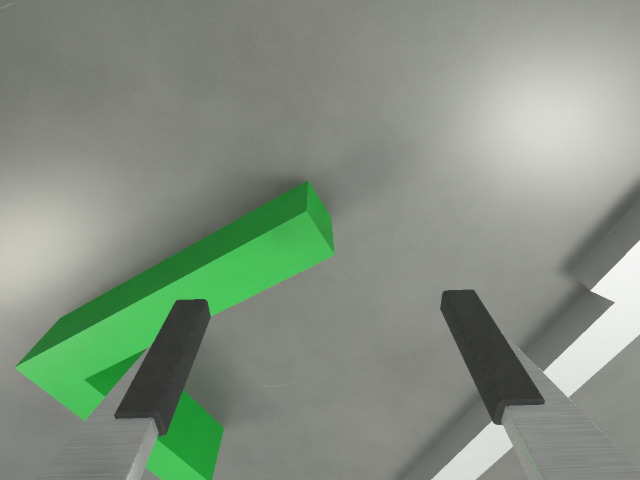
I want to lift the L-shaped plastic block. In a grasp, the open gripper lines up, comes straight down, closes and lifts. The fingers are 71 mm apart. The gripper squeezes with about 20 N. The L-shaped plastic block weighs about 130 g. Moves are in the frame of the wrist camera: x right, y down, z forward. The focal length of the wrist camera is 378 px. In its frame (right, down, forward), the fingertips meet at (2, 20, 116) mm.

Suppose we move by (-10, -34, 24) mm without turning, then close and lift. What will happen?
It slips out as the fingers close.

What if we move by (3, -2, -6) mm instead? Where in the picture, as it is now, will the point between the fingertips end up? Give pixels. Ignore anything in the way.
(334, 300)

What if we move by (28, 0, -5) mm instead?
(419, 306)
